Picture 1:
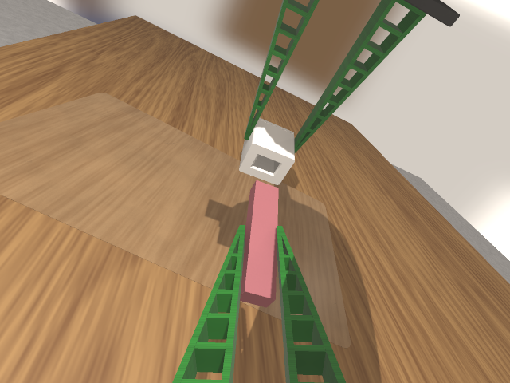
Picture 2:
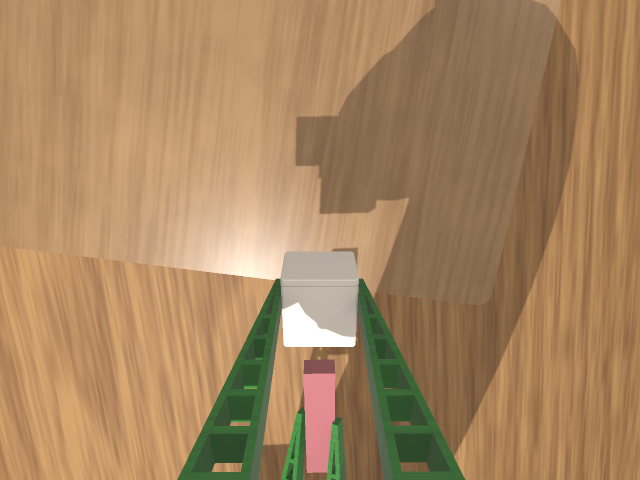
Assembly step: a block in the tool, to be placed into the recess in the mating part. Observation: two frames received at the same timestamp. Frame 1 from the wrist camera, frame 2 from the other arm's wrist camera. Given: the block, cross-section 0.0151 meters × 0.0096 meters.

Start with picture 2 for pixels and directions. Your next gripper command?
It's lined up and straight, so push it straight in.
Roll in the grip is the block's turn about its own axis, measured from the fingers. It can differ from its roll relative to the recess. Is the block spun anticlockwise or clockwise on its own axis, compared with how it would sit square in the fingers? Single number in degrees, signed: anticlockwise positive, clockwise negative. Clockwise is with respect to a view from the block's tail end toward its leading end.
-23
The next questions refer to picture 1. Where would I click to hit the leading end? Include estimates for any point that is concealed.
(264, 188)
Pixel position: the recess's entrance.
(266, 165)
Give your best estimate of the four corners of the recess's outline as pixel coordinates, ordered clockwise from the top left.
(258, 155), (280, 164), (273, 174), (252, 166)
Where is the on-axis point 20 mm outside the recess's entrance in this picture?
(264, 185)
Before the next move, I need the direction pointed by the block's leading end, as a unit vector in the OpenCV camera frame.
[0.07, -0.70, 0.71]
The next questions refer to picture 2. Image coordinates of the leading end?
(319, 366)
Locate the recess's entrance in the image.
(319, 328)
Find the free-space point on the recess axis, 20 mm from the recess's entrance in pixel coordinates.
(319, 361)
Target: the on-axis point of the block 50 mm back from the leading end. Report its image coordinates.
(320, 437)
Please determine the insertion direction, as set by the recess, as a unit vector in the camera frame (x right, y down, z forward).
[0.00, -0.91, -0.41]
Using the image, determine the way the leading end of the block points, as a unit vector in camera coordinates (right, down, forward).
[-0.01, -0.91, -0.42]
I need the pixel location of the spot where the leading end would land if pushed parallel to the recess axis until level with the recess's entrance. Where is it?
(319, 327)
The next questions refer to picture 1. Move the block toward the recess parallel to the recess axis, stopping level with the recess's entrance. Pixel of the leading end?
(266, 165)
